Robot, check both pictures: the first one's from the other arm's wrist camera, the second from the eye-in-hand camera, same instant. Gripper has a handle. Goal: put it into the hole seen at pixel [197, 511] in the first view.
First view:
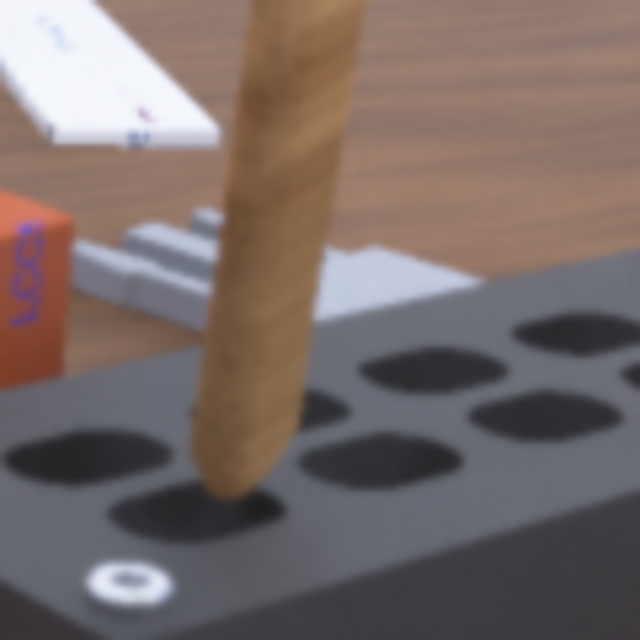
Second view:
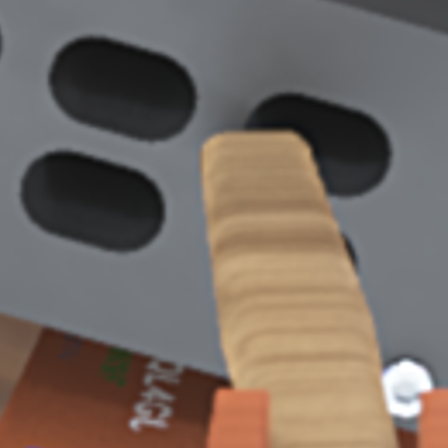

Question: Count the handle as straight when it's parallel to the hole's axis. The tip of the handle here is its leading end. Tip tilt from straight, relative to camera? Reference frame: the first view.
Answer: 12° away from the camera.

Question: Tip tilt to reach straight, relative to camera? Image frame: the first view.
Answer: 12° toward the camera.

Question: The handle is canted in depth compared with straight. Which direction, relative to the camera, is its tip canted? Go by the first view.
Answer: Away from the camera

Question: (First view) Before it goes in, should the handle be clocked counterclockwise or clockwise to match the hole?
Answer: clockwise

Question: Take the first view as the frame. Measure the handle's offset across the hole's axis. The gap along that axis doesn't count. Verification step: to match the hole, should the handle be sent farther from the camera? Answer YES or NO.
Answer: NO

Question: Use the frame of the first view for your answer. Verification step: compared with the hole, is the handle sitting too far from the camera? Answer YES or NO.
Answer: YES

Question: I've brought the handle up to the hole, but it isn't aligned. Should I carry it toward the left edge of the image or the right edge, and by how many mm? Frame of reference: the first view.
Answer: The left edge, 3.0 mm

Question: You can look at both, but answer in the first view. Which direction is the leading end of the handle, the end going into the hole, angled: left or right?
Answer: left
